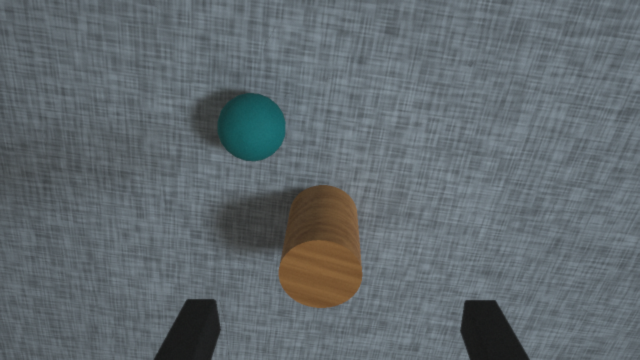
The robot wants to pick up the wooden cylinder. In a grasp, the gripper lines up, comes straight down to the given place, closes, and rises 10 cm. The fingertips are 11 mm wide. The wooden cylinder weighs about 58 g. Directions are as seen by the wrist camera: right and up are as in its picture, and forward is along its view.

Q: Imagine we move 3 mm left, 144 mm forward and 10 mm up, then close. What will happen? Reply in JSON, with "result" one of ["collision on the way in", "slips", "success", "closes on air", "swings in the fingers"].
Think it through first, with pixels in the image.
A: Open fingertips: (269, 225) and (378, 224)
Their height above the table: 29 mm
Way in: clear.
The fingers overlap it by 34 mm from their tips.
Width at the pads: 42 mm
Once gripped, the pads press on it about 15° from head-on.
Weight: about 58 g
Center of mass: (322, 242), 11 mm horizontally from the middle of where it's gripped
The pads can hold that.
Answer: {"result": "success"}
